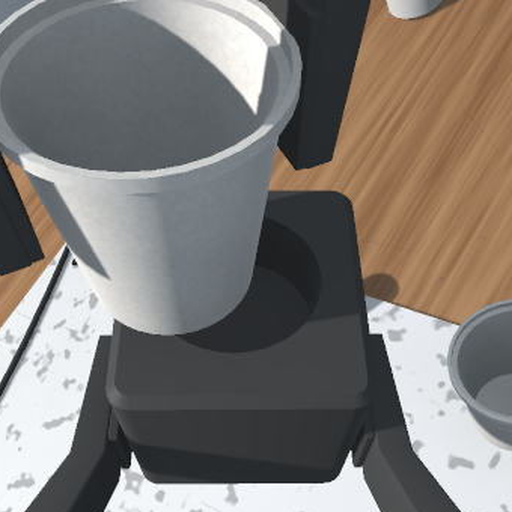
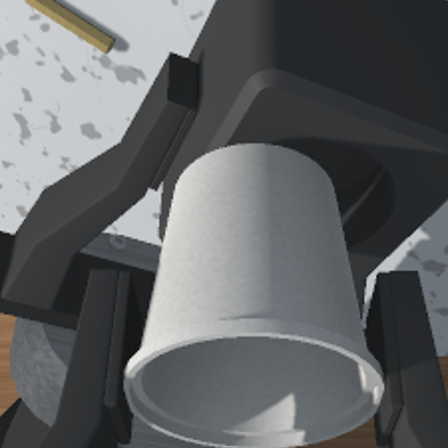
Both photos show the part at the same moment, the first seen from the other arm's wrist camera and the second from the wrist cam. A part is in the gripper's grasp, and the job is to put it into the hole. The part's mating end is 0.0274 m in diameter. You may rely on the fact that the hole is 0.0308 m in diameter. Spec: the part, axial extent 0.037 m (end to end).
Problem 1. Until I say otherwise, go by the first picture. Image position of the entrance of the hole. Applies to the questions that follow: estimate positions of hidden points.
(234, 277)

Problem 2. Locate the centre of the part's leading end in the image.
(172, 267)

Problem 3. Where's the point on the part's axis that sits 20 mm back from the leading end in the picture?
(157, 177)

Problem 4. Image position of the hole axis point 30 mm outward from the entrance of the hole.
(231, 136)

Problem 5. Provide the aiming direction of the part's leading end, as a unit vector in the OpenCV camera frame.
[-0.01, 0.49, 0.87]

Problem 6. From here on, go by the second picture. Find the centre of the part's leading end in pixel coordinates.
(254, 201)

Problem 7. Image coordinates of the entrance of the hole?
(308, 203)

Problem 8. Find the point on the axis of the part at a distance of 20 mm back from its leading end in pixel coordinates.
(253, 299)

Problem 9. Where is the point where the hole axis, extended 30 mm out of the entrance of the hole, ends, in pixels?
(314, 350)

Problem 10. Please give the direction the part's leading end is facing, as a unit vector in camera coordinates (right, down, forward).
[0.01, -0.85, 0.53]

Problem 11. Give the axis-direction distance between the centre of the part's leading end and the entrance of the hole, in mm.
3.2

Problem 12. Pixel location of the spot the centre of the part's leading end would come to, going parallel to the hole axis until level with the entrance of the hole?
(254, 187)

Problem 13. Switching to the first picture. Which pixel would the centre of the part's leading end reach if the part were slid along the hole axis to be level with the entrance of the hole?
(174, 278)
